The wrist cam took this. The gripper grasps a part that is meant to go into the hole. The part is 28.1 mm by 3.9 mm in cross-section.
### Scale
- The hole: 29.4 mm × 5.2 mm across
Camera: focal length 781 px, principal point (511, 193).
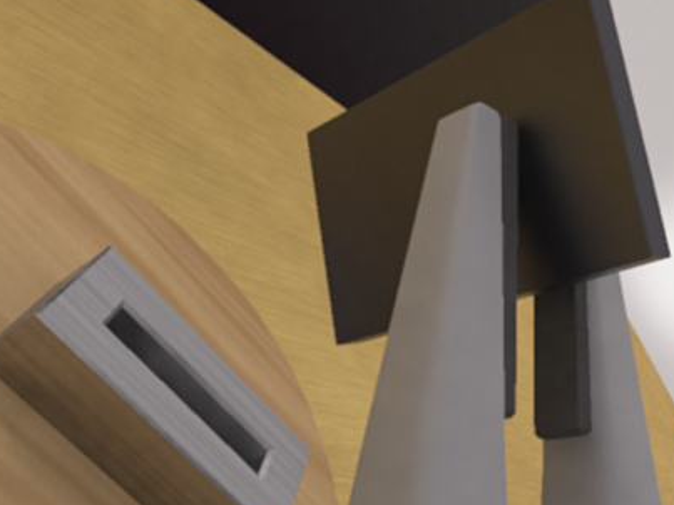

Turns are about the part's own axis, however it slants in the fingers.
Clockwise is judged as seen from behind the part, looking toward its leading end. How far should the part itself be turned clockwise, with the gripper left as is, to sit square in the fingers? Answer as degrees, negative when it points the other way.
17
